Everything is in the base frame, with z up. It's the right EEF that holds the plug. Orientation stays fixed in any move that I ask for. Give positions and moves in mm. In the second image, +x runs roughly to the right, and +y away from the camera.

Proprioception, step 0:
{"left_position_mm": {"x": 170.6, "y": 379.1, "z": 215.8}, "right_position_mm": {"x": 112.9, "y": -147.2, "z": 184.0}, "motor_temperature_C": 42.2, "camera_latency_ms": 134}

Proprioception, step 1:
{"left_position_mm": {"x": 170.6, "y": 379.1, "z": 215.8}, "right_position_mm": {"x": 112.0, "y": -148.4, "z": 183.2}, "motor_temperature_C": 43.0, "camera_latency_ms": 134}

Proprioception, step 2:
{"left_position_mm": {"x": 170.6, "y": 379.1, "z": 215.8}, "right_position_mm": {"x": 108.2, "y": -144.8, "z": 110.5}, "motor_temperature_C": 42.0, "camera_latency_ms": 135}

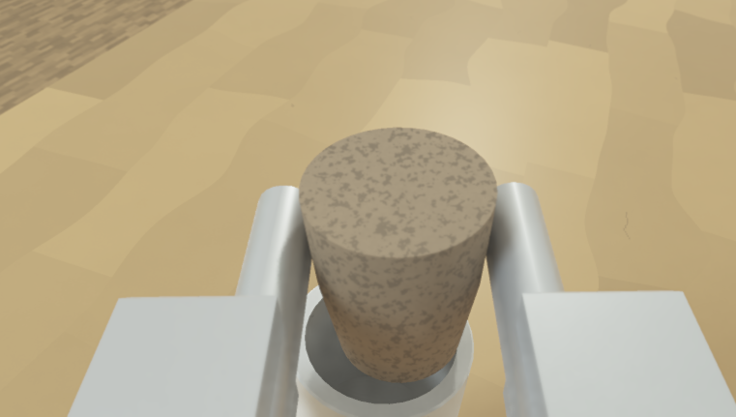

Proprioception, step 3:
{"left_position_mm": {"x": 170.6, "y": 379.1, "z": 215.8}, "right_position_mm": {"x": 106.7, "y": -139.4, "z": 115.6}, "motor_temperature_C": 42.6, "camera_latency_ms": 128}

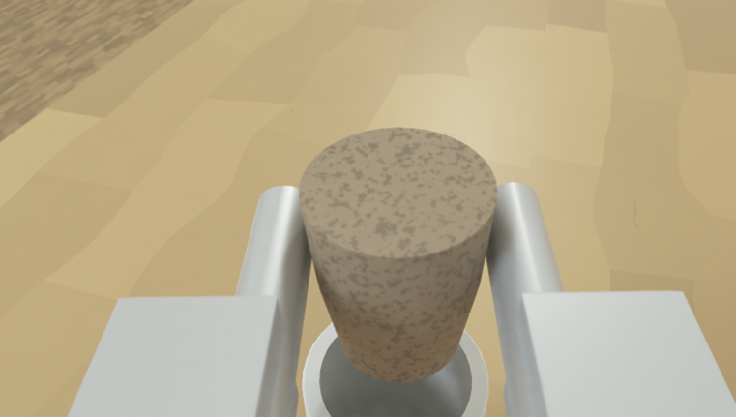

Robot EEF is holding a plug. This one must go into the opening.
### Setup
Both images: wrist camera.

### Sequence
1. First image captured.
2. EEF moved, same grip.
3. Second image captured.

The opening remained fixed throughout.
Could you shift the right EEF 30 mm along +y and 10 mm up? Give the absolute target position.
{"x": 106.7, "y": -109.4, "z": 125.6}
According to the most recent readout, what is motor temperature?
42.6 C
